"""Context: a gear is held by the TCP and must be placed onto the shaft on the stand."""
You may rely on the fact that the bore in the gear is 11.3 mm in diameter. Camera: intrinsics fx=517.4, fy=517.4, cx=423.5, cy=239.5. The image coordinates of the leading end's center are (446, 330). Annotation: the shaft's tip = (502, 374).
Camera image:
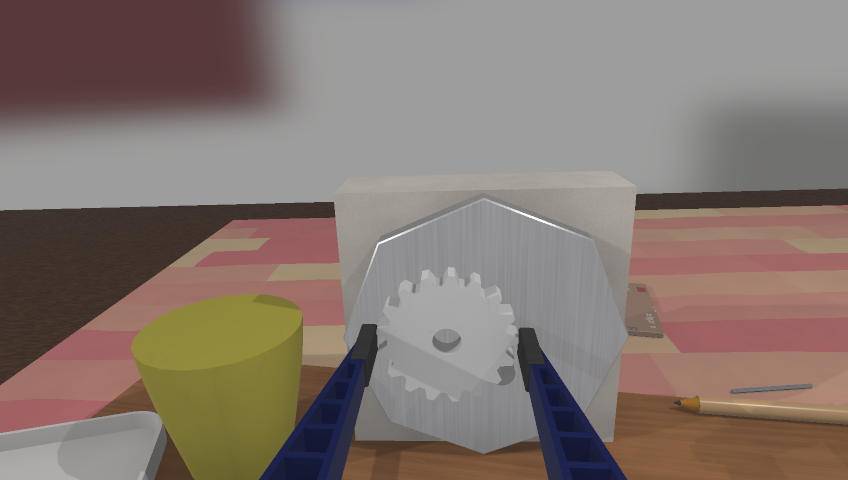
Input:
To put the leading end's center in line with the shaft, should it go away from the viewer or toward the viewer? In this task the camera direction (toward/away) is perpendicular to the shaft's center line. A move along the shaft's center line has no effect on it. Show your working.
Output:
Leading end at (446, 330), shaft at (502, 374)
Gap along the axis ≈ 1.9 mm
Pushed straight on, it lands at (447, 328)
Its miss has a component of 49.2 px toward the viewer
Scale that way ≈ 2.16 px/mm
Offset = 49.2 / 2.16 = 22.8 mm
=> Away
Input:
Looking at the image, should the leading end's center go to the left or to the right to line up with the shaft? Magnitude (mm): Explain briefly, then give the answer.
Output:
Leading end at (446, 330), shaft at (502, 374)
Gap along the axis ≈ 1.9 mm
Pushed straight on, it lands at (447, 328)
Its miss has a component of 51.1 px to the left
Scale that way ≈ 2.45 px/mm
Offset = 51.1 / 2.45 = 20.9 mm
=> Right, 20.9 mm
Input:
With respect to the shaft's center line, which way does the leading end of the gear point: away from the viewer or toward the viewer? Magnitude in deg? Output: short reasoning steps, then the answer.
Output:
Leading end at (446, 330)
10 mm back along its center line: (446, 343)
If it were straight, that would be at (446, 342)
The difference has a component of 0.4 px away from the viewer
At about 2.33 px/mm, that's 0.4 / 2.33 = 0.2 mm
Its tail end leans asin(0.2 / 10) = 1° that way, so its leading end points toward the viewer
=> Toward, 1 degree
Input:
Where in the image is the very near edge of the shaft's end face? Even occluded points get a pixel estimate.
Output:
(501, 362)
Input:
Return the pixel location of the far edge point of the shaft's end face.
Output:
(502, 385)
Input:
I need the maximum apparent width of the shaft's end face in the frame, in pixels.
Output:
26 px
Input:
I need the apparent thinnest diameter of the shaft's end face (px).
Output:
23 px
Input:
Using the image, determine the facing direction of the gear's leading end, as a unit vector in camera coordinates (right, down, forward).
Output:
[0.05, -0.33, 0.94]
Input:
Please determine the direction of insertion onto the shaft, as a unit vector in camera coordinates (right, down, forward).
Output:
[0.05, -0.31, 0.95]
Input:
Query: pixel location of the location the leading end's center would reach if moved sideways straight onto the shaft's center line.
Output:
(502, 376)
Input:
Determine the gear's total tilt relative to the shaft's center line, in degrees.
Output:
1 degree
